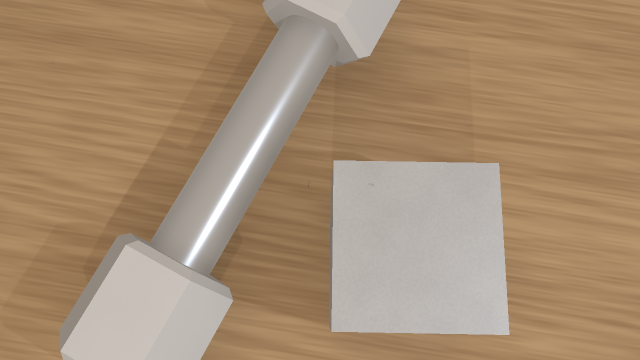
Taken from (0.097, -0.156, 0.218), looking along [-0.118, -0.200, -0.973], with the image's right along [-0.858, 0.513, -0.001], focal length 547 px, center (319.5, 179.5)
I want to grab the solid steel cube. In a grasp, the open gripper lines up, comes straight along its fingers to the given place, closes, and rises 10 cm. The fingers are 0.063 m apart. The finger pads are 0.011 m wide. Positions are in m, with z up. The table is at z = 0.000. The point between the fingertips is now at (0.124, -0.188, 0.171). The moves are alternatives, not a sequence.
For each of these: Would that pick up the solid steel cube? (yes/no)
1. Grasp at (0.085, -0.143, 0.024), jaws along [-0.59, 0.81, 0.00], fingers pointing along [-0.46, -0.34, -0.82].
no
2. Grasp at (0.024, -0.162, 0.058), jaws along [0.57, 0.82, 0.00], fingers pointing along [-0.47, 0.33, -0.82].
no
